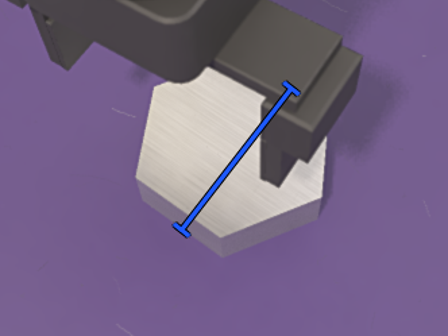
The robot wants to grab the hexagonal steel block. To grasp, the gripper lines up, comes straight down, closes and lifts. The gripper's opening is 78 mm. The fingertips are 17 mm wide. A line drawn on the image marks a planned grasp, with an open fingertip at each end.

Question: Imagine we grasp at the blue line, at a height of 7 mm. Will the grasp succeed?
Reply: Yes.
